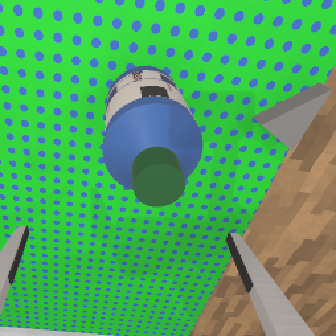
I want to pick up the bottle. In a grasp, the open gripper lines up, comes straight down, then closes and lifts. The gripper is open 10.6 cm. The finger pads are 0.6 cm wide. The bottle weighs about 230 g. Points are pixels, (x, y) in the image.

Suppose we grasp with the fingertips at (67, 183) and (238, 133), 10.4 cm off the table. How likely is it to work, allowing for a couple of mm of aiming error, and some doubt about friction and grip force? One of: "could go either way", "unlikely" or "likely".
likely
